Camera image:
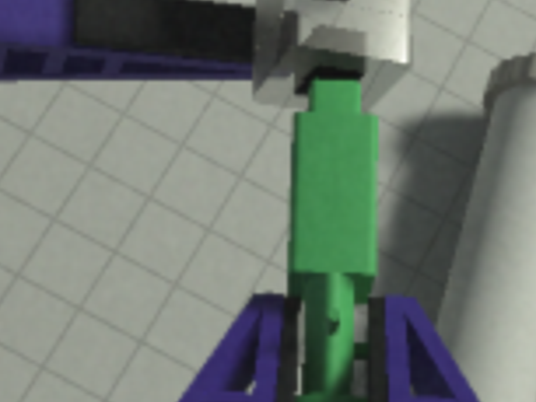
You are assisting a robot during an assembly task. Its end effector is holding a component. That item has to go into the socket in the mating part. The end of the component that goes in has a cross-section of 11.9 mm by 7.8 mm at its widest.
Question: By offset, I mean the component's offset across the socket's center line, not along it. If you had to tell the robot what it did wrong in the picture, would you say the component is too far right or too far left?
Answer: I'd say it's too far right.

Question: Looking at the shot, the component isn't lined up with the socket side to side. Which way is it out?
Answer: Right

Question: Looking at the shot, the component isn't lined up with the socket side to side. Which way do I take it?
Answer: Left

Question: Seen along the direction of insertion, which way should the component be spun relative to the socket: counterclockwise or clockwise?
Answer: It should be spun clockwise.

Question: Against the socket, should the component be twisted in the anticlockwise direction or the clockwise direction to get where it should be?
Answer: clockwise

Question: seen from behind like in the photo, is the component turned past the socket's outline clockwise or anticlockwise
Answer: anticlockwise
